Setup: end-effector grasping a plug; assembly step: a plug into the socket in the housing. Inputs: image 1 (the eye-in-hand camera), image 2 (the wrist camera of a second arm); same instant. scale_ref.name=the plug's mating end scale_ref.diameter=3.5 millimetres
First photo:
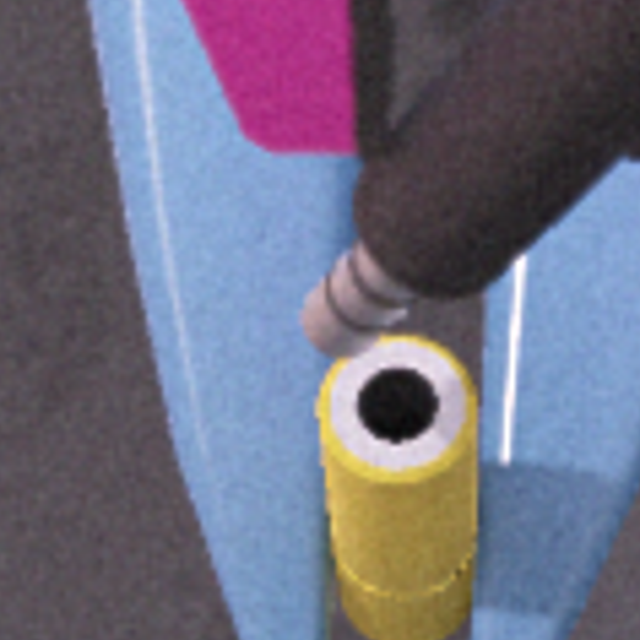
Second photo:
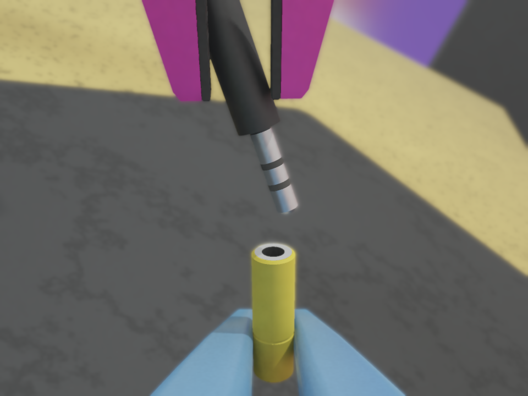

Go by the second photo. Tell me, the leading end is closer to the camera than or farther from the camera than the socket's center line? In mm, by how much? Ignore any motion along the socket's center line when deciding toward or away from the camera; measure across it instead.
closer, 0.4 mm
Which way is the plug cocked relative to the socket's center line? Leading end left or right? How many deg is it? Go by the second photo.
right, 19°
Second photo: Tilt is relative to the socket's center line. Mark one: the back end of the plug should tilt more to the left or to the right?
right
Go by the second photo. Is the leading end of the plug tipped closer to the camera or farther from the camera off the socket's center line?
closer
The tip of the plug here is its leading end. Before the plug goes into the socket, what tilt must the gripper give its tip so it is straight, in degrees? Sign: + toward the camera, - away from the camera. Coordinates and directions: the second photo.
-5°
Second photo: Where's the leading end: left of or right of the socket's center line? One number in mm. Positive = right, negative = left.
+2.4
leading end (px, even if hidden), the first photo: [337, 324]
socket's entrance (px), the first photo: [397, 405]
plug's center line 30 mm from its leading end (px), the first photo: [584, 54]
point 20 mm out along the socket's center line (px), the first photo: [386, 201]
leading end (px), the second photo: [288, 211]
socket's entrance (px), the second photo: [273, 251]
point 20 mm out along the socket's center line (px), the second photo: [273, 132]
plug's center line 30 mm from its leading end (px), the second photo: [222, 22]
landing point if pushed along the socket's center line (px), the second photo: [288, 253]
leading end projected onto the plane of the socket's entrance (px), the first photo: [344, 393]
